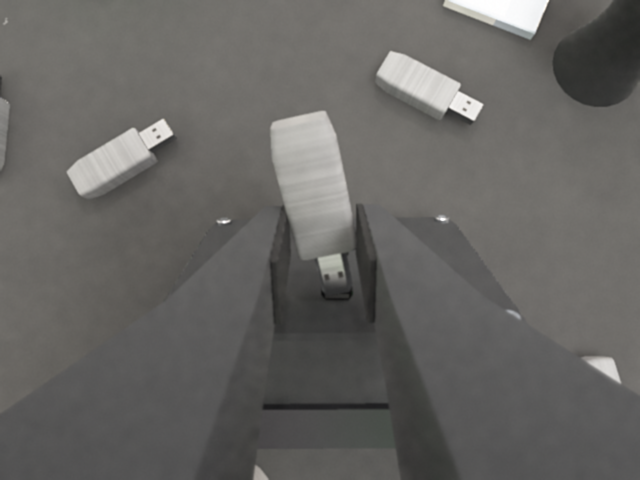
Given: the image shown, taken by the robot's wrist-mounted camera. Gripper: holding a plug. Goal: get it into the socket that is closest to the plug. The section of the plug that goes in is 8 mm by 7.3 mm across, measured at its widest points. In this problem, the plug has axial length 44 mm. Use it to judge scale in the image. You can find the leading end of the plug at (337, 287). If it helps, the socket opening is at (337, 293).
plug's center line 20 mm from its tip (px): (321, 218)
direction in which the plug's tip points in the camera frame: [0.21, 0.88, 0.44]
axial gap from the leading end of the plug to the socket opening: 0.33 cm
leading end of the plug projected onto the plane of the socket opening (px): (337, 298)
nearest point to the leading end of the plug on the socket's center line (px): (337, 282)
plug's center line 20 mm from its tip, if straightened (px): (337, 214)

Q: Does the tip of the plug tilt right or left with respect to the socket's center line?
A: right

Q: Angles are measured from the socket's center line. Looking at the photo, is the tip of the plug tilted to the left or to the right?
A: To the right.

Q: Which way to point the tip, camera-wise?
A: Toward the camera.

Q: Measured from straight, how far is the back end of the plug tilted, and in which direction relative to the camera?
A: 4°, toward the camera

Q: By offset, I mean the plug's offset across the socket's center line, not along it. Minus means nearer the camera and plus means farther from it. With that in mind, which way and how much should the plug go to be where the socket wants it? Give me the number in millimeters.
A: +2.6 mm

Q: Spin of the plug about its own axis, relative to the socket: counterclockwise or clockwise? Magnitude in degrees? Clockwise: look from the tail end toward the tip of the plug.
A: 1 degree counterclockwise

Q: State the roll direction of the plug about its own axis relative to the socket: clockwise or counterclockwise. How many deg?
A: 1 degree counterclockwise
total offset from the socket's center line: 0.26 cm
